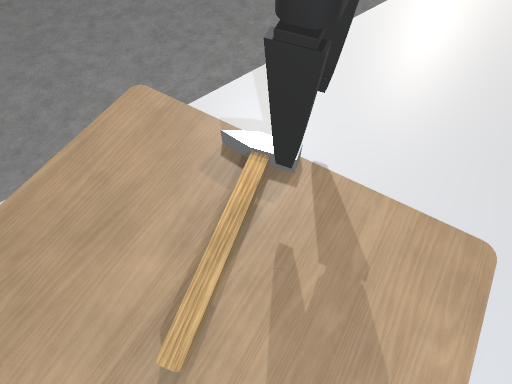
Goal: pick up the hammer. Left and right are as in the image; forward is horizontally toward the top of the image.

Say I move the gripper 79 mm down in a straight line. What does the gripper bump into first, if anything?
The table
